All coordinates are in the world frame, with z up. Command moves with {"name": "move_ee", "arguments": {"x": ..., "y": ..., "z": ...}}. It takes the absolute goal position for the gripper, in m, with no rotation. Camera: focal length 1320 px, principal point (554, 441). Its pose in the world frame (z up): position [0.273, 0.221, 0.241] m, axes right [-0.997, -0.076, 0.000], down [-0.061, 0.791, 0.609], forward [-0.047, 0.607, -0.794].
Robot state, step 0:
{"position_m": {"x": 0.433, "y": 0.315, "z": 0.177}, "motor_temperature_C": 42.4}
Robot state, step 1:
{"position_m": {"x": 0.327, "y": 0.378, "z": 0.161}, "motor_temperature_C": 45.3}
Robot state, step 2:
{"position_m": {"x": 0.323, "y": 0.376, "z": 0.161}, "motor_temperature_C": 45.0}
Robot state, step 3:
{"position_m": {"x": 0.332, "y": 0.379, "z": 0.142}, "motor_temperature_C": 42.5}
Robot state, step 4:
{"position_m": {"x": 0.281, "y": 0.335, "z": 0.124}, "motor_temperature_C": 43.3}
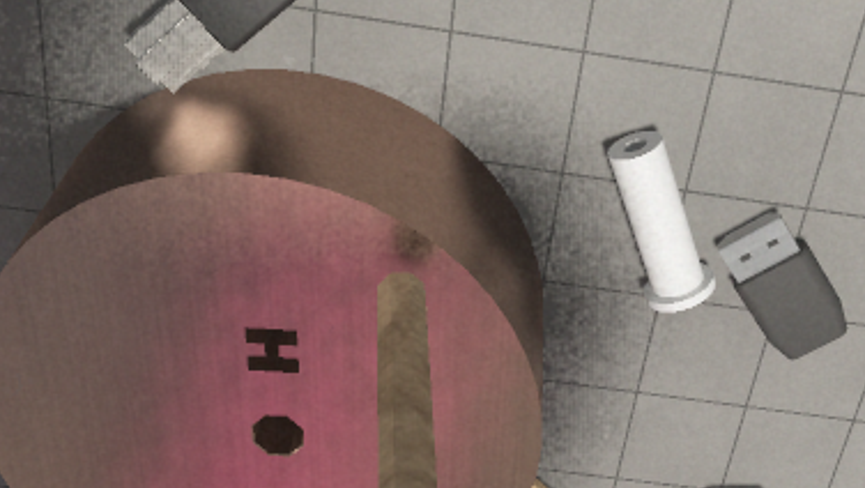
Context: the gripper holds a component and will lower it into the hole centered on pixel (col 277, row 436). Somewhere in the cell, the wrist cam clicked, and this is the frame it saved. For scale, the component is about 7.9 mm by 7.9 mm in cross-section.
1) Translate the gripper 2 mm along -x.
{"name": "move_ee", "arguments": {"x": 0.279, "y": 0.335, "z": 0.124}}
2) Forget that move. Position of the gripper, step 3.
{"x": 0.332, "y": 0.379, "z": 0.142}
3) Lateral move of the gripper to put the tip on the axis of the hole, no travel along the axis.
{"name": "move_ee", "arguments": {"x": 0.305, "y": 0.373, "z": 0.124}}
